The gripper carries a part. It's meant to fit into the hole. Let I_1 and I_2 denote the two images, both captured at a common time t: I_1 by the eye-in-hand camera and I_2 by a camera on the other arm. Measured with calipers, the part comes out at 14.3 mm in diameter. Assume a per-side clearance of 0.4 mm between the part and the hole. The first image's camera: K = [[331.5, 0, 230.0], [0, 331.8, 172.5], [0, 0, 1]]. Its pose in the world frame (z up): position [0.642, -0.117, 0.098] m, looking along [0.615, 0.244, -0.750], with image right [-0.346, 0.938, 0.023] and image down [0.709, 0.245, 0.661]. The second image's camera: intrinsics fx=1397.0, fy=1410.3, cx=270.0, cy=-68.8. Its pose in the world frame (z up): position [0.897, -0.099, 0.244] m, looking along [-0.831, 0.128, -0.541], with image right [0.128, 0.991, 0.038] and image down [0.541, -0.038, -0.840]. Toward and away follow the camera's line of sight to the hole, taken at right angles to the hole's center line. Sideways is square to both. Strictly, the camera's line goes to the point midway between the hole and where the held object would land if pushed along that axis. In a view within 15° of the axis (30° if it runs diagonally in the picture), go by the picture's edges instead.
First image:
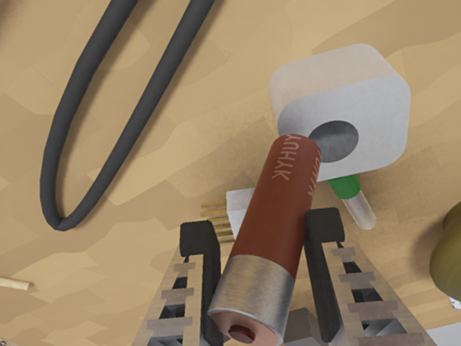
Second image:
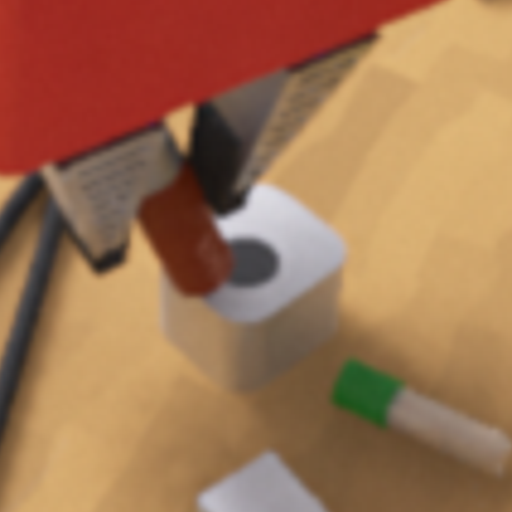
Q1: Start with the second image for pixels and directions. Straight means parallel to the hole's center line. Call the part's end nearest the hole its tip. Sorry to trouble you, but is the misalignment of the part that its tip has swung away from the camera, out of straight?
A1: Yes
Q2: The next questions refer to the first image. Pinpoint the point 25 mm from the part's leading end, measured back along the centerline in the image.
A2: (275, 222)
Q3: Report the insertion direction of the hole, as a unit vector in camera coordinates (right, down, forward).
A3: [-0.02, -0.66, 0.75]
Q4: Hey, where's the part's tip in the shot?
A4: (295, 153)
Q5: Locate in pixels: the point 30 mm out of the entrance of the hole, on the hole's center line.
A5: (366, 223)
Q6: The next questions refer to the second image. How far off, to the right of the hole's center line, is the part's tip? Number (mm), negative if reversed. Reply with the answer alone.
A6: -9.4
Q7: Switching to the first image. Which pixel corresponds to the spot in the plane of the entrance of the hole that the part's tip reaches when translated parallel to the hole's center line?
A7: (293, 145)
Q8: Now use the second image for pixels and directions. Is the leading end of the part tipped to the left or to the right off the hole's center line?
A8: Right
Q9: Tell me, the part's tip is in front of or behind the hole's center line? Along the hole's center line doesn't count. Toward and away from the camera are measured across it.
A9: In front
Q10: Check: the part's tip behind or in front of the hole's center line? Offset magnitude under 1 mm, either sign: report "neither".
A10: In front
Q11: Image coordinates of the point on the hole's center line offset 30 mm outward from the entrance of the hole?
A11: (249, 155)
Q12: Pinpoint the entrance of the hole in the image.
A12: (245, 261)
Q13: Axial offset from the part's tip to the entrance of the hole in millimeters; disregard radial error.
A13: 3.8 mm
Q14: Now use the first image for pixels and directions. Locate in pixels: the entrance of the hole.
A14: (331, 142)
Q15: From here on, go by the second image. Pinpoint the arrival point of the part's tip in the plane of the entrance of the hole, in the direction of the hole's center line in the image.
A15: (201, 280)
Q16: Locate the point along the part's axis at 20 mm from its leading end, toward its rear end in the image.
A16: (174, 216)
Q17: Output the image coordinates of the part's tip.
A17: (201, 268)
